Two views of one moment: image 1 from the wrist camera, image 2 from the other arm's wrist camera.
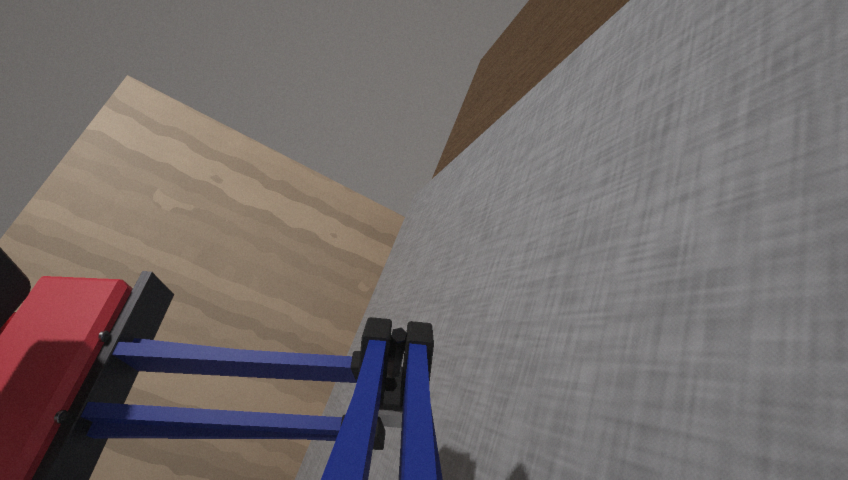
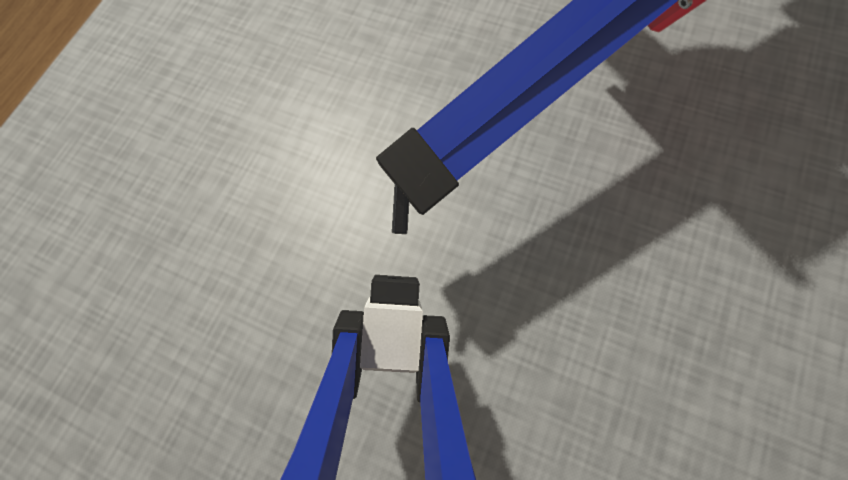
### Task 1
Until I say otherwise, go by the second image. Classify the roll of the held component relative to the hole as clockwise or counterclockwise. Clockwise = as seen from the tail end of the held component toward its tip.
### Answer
Counterclockwise

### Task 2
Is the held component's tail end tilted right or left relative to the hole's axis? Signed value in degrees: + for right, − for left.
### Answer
-1

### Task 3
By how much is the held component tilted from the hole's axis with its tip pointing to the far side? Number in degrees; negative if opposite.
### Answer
2
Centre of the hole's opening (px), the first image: (390, 384)
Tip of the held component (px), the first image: (393, 371)
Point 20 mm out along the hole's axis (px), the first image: (394, 366)
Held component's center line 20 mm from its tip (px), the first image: (396, 349)
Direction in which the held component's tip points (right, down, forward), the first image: [-0.11, 0.60, 0.79]
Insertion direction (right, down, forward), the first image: [-0.14, 0.58, 0.80]
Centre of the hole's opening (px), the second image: (396, 278)
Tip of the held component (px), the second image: (399, 233)
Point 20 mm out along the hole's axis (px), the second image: (400, 218)
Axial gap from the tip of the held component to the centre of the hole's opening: 14.8 mm
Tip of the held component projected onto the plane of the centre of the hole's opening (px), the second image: (396, 278)
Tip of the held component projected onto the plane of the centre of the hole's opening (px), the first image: (390, 384)
